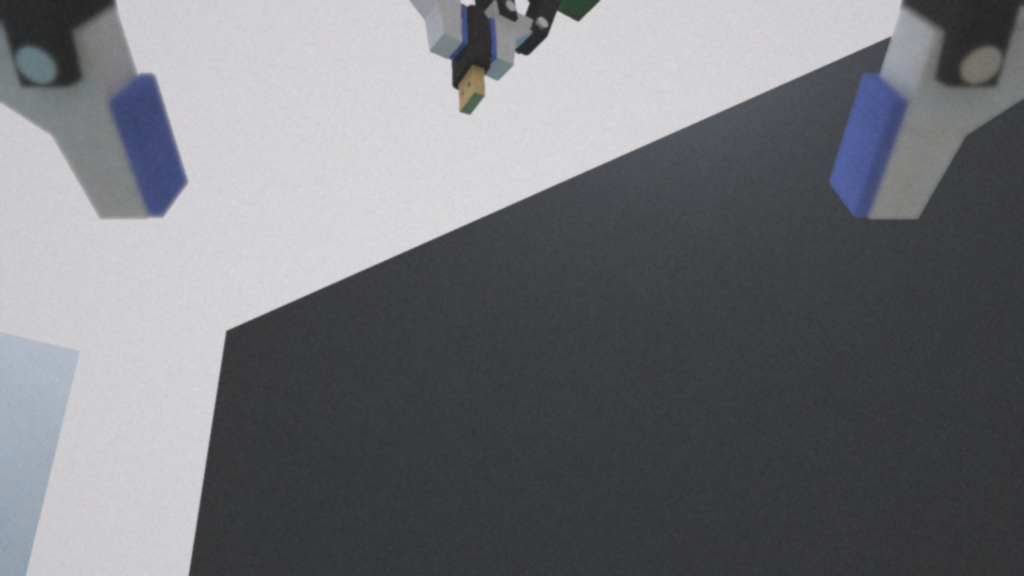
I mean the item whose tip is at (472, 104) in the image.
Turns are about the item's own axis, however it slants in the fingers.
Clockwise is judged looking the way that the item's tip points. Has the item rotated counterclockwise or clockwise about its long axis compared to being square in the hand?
Clockwise

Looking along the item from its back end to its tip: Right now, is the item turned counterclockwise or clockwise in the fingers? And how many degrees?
7 deg clockwise

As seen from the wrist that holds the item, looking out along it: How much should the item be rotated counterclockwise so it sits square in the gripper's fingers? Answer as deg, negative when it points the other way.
7
